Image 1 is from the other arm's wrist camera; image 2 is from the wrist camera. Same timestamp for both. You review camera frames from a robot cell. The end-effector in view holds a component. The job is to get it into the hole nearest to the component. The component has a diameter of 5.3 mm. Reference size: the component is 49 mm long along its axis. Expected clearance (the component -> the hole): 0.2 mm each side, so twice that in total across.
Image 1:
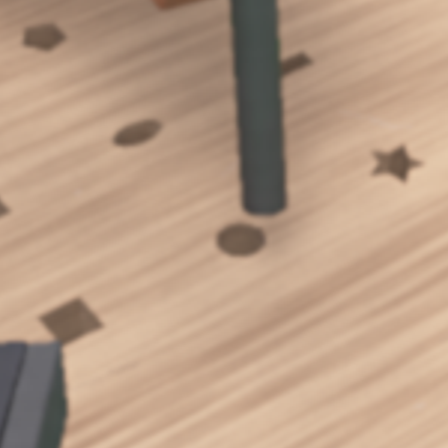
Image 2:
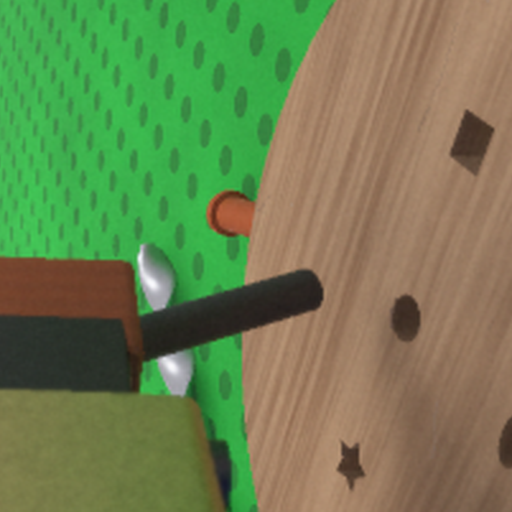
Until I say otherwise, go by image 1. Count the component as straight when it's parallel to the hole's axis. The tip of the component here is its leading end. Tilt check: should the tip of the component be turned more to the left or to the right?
left
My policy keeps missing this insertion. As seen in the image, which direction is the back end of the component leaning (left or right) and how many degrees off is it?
Left, 3.0 degrees
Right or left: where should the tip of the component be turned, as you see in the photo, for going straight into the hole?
left
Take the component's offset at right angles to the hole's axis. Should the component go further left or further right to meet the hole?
left
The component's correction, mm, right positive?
-2.8 mm
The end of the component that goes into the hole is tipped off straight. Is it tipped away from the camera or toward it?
toward
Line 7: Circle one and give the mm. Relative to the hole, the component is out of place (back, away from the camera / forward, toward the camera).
Forward, toward the camera, 5.1 mm
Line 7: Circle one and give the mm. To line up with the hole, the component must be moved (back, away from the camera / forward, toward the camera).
Back, away from the camera, 5.1 mm
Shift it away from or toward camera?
Away
